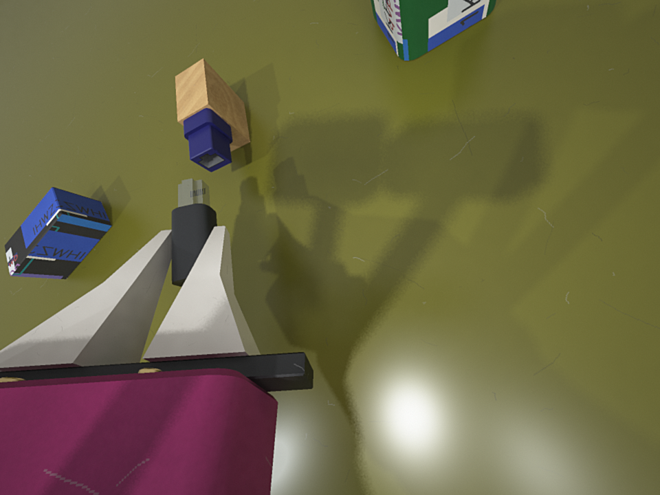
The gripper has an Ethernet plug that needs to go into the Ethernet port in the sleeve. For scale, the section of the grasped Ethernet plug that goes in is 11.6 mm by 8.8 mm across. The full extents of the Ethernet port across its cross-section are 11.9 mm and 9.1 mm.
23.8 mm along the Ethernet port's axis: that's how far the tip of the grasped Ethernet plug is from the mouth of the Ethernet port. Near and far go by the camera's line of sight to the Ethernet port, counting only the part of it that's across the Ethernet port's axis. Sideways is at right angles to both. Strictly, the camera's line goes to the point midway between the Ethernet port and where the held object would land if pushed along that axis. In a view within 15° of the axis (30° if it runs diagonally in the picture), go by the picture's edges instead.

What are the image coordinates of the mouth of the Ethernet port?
(211, 161)
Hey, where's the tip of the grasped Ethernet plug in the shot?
(193, 185)
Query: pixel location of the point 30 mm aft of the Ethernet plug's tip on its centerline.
(195, 240)
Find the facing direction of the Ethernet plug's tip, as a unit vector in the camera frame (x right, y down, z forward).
[-0.21, -0.92, 0.33]
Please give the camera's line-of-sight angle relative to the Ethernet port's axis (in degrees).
52 degrees
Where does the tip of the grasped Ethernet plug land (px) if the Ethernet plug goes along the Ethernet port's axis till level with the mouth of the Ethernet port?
(191, 145)
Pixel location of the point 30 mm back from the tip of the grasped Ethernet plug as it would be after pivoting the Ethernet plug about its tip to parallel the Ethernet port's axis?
(198, 241)
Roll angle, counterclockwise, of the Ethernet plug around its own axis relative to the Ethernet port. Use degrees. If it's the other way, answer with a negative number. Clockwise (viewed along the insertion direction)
-17
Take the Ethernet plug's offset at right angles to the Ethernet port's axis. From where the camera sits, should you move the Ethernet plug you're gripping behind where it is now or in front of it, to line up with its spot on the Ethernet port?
Behind
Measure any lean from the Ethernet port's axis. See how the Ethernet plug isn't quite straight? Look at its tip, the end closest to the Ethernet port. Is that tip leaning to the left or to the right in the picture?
Right
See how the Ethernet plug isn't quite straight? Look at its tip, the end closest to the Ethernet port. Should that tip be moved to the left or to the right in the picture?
Left
